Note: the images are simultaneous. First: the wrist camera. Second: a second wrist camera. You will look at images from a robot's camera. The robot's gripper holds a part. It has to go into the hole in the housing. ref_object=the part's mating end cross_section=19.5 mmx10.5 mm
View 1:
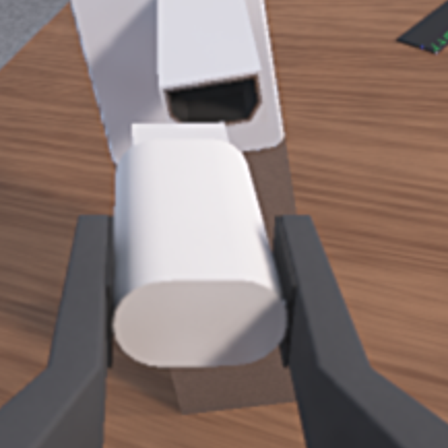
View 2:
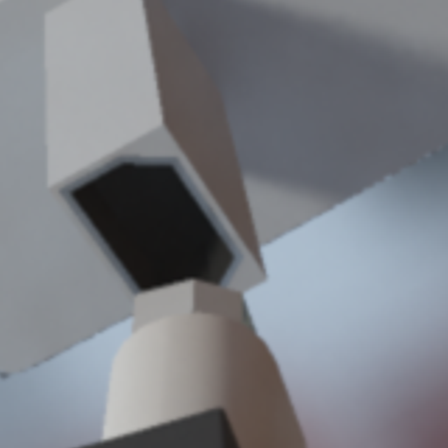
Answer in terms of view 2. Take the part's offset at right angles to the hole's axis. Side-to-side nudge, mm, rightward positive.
-4 mm
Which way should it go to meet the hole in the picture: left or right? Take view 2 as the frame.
Left
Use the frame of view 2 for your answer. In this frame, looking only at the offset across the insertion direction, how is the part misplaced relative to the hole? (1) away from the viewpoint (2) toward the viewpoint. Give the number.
1
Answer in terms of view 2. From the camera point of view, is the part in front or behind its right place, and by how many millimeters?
Behind, 8 mm
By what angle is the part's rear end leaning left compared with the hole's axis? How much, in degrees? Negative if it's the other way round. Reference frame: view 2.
7
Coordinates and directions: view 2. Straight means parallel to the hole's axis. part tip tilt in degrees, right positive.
7
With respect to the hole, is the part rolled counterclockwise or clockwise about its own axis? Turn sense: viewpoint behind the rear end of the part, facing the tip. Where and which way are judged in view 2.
clockwise
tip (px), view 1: (177, 144)
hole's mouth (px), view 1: (214, 104)
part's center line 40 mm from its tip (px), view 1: (194, 277)
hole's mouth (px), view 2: (160, 235)
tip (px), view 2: (213, 355)
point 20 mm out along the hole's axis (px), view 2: (175, 340)
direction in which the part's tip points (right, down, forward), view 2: [0.09, -0.39, 0.92]
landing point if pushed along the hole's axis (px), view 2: (202, 291)
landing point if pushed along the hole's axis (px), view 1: (176, 111)
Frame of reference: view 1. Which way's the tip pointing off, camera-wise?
Away from the camera.
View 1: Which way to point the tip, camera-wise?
Toward the camera.
